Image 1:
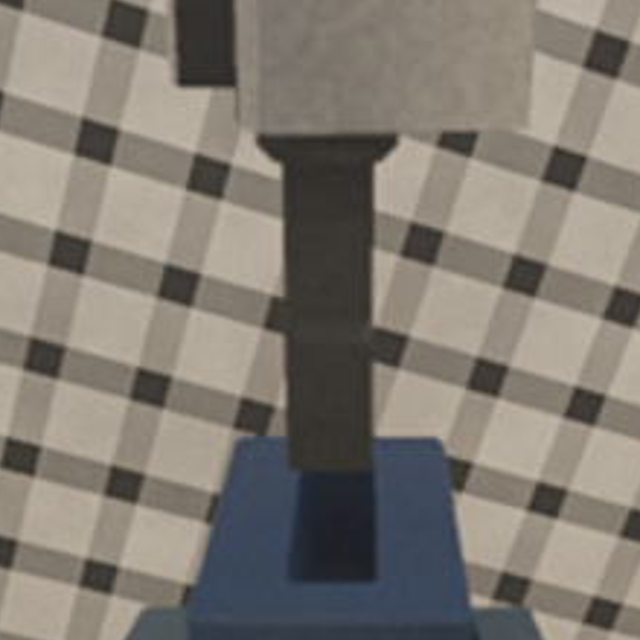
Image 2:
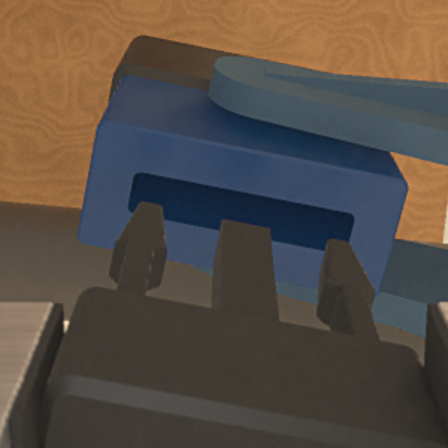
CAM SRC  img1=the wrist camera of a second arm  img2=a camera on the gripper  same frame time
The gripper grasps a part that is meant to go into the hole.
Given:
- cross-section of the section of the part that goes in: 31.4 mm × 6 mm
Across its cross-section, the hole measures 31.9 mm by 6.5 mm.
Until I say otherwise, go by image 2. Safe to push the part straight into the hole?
Yes. It's lined up and straight, so slide it straight in.

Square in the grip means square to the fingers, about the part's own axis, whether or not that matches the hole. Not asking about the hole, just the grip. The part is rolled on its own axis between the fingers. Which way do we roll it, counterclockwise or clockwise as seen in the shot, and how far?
Counterclockwise, 12°

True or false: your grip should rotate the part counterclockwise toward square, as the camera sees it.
True

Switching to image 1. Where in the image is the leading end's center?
[333, 417]

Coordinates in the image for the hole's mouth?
[335, 511]

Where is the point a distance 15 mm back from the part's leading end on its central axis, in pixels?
[332, 217]

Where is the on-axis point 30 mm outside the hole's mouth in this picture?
[333, 110]

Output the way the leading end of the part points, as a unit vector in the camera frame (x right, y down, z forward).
[0.00, 0.92, 0.39]

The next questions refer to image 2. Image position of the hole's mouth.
[241, 213]

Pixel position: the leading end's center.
[241, 242]

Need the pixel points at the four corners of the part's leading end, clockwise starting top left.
[139, 200], [351, 242], [341, 282], [131, 242]

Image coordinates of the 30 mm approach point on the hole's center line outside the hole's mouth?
[245, 361]

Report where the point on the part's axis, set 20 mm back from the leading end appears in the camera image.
[244, 345]

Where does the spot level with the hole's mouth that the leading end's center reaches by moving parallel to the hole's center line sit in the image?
[240, 213]

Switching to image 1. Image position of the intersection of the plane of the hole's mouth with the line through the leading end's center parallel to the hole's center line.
[334, 510]
